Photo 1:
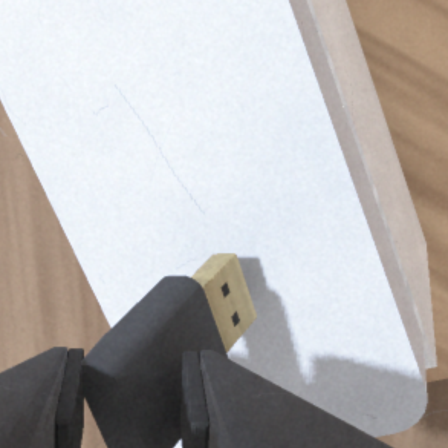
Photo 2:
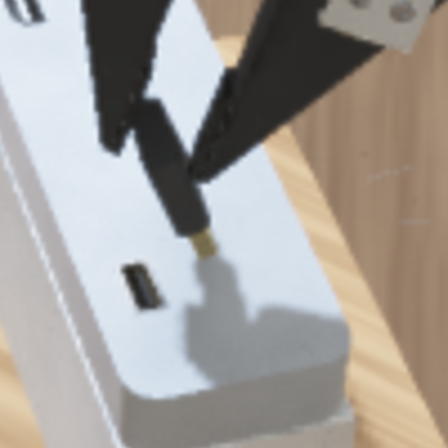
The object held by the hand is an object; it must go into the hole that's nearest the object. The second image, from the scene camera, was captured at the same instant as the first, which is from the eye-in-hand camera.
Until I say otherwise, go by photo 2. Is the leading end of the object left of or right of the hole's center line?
Right

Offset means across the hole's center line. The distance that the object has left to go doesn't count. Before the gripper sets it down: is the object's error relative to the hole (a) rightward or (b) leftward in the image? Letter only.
a

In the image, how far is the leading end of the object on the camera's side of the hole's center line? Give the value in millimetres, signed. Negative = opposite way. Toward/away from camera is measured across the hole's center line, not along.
-11.4

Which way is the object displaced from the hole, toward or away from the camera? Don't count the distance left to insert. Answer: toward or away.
away

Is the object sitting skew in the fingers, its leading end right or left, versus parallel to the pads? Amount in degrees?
Right, 33 degrees

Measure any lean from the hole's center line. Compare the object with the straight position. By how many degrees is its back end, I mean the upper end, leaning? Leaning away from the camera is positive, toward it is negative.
-9°

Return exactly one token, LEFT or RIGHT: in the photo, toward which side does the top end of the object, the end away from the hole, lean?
LEFT

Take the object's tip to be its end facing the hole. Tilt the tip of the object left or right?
Left

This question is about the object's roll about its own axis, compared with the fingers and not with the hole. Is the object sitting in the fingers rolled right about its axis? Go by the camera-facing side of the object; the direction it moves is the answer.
Yes

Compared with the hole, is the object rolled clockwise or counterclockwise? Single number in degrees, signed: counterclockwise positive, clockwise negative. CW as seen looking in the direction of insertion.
-5
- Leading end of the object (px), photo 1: (235, 285)
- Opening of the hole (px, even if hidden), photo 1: (174, 329)
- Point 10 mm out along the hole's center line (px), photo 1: (160, 359)
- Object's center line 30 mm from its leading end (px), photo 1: (131, 400)
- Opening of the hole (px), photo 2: (141, 286)
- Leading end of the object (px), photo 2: (202, 234)
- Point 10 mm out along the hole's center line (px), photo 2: (143, 251)
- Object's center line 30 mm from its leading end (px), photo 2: (158, 146)
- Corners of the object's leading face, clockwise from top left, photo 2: (185, 216), (206, 208), (219, 253), (198, 261)
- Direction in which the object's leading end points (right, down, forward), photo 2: [0.27, 0.52, 0.81]
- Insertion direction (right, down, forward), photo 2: [-0.06, 0.65, 0.76]
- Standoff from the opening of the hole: 4.1 mm
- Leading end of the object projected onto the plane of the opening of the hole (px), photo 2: (201, 249)
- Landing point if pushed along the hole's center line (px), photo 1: (239, 274)

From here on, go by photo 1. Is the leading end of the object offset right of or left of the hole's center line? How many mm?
Right, 6.5 mm

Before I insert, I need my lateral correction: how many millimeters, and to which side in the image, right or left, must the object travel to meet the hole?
6.5 mm, left
